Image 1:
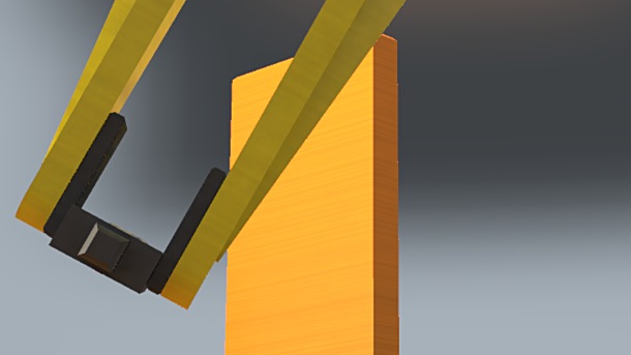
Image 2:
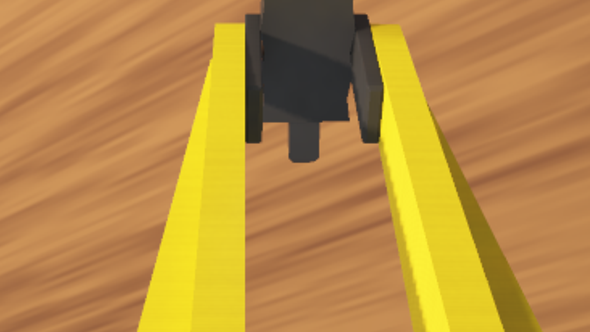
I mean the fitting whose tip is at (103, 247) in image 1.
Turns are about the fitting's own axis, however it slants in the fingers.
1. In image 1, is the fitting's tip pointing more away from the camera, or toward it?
Toward
